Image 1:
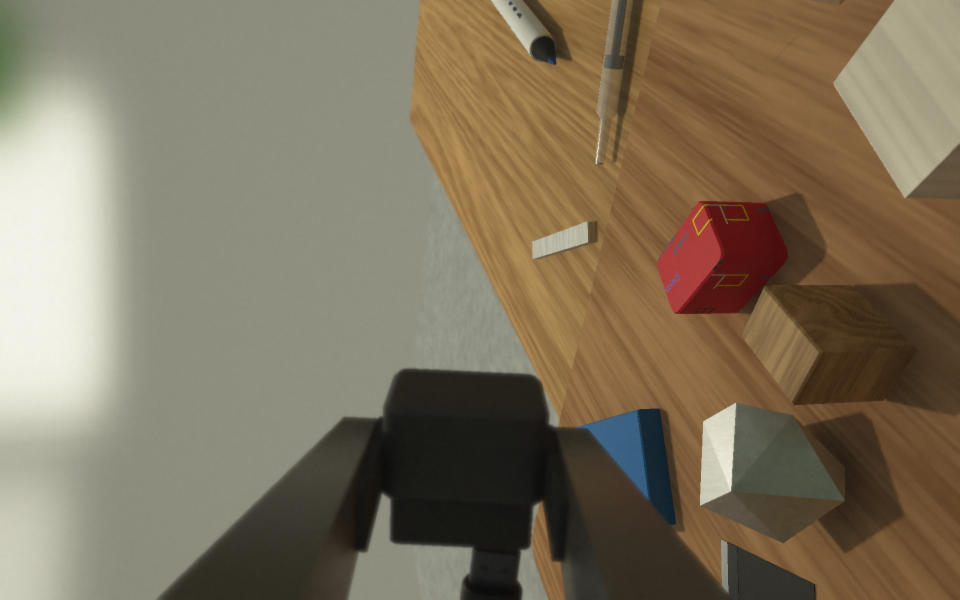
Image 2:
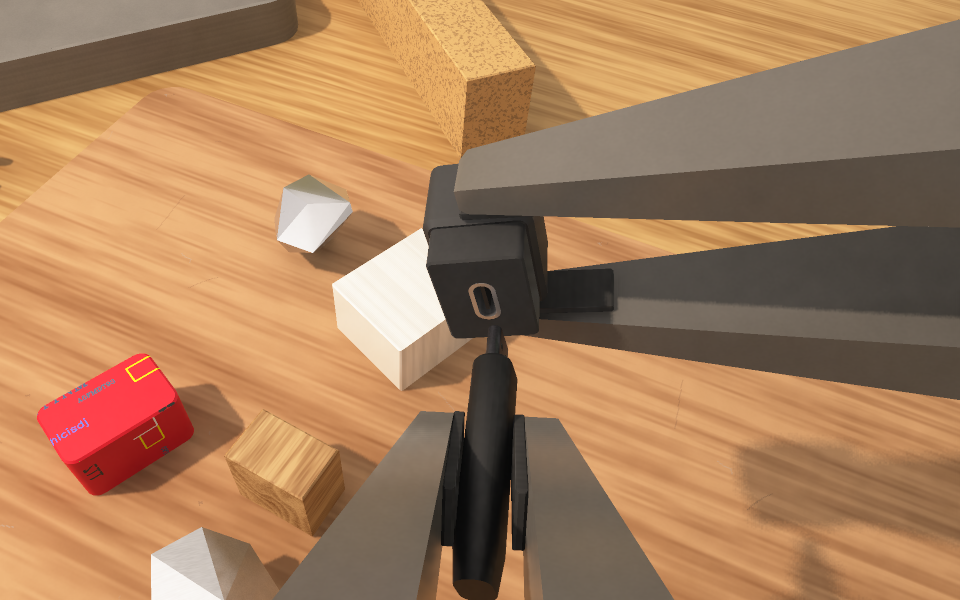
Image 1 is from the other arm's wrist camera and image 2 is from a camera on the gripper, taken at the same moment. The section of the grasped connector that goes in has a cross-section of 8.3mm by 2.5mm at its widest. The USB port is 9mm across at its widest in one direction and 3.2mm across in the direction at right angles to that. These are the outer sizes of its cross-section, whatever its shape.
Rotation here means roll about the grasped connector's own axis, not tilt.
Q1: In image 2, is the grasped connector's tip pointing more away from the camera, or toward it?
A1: away

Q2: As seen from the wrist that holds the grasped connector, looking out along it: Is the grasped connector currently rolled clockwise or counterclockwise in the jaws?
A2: counterclockwise

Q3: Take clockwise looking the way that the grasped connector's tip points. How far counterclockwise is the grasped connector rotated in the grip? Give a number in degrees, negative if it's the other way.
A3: 14

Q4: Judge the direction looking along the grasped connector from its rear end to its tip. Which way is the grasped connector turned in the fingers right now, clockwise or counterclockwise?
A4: counterclockwise
